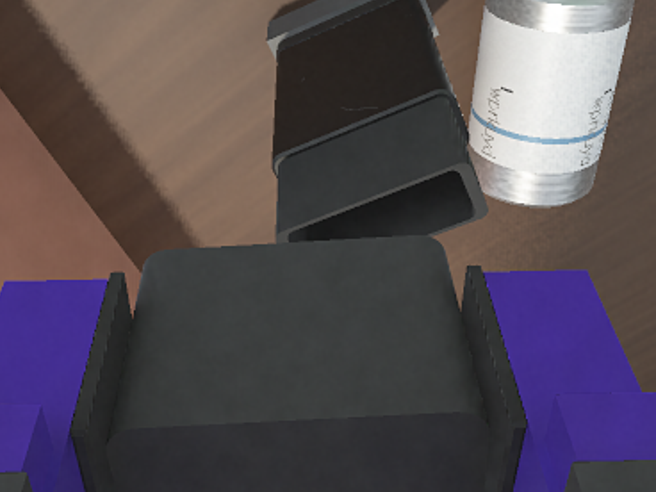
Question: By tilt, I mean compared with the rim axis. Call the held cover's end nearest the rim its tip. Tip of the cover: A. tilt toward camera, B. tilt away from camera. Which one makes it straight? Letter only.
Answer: B

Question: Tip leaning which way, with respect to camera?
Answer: Toward the camera.

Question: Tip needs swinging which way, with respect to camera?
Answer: Away from the camera.

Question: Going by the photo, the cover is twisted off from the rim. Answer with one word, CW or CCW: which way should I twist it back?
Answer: CCW

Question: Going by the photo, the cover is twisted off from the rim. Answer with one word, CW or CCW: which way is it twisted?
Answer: CW

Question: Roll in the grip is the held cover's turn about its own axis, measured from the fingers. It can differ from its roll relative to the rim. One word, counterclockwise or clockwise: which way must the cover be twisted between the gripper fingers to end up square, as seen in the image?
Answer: clockwise

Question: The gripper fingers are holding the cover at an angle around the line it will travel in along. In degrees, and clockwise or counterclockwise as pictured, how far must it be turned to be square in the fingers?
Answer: 3 degrees, clockwise

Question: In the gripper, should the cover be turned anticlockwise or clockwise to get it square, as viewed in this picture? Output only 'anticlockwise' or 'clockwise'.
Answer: clockwise

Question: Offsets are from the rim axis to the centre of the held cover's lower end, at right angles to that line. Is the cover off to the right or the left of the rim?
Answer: It's off to the left.

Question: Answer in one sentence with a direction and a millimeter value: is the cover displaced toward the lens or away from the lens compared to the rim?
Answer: It is displaced 11.6 mm toward the lens.

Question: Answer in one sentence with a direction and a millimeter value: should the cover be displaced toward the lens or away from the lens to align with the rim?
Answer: It should be displaced 11.6 mm away from the lens.

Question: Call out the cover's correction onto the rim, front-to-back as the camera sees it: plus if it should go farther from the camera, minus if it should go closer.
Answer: +11.6 mm
